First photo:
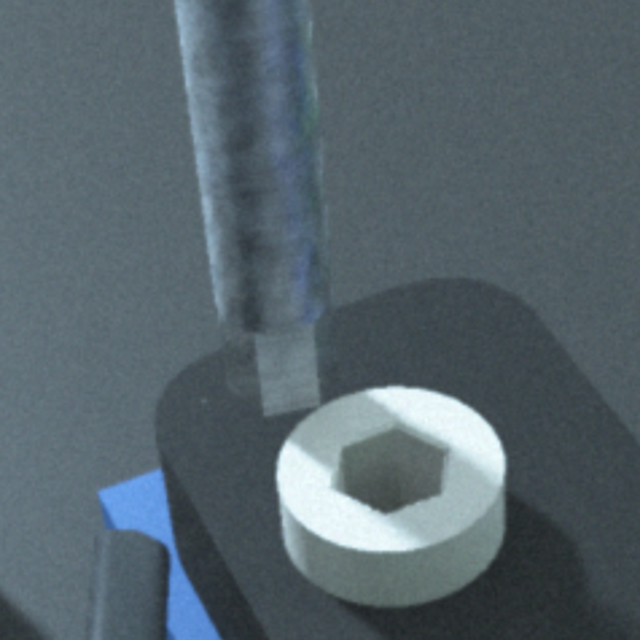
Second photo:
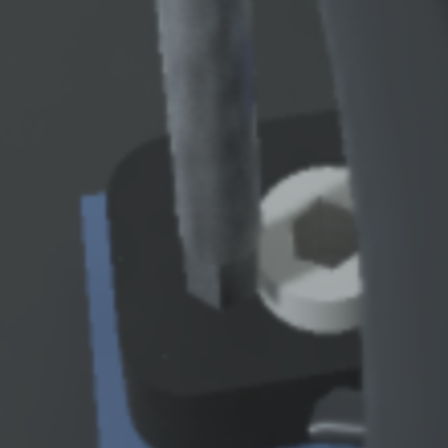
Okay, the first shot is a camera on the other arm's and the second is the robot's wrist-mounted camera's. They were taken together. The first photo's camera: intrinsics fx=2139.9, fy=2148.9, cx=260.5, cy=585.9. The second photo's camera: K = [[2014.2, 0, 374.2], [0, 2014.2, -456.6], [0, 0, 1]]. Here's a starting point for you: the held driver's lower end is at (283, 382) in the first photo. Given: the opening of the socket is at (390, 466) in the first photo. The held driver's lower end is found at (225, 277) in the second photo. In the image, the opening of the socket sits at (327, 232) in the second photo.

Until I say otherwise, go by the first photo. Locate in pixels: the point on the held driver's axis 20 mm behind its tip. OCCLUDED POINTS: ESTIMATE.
(263, 197)
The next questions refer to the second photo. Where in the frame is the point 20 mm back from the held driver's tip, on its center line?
(217, 178)
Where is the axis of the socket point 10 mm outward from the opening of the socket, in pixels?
(326, 184)
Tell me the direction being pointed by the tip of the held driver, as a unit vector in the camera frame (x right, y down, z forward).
[0.00, 0.79, 0.61]
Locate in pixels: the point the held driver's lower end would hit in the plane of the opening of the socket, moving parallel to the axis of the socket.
(225, 277)
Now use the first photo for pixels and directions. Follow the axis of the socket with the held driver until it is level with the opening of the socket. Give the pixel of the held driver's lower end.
(283, 384)
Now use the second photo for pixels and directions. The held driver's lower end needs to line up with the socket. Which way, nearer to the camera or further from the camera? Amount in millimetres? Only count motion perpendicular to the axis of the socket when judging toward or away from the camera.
further, 5.2 mm
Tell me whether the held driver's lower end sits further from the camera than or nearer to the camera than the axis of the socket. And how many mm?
nearer, 5.2 mm
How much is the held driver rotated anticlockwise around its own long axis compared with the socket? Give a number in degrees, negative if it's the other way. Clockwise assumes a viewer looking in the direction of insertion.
-12.3
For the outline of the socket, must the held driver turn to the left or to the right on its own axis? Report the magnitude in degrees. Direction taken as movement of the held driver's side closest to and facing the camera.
right, 12.3°
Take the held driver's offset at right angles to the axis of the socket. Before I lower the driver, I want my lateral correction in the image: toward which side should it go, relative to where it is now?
The right.
